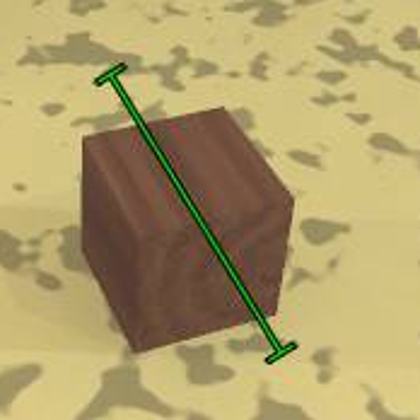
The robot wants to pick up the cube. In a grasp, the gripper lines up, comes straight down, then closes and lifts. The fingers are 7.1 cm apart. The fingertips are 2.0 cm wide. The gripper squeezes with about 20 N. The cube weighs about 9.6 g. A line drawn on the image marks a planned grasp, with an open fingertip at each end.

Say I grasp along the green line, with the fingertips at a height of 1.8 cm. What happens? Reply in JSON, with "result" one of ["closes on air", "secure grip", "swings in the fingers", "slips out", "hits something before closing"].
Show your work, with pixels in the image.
Open fingertips: (110, 74) and (281, 353)
Way in: clear.
The fingers overlap it by 0.7 cm from their tips.
Width at the pads: 2.4 cm
Once gripped, the pads press on it head-on.
Weight: about 9.6 g
Center of mass: (180, 226), 0.1 cm horizontally from the middle of where it's gripped
The pads can hold that.
Answer: {"result": "secure grip"}
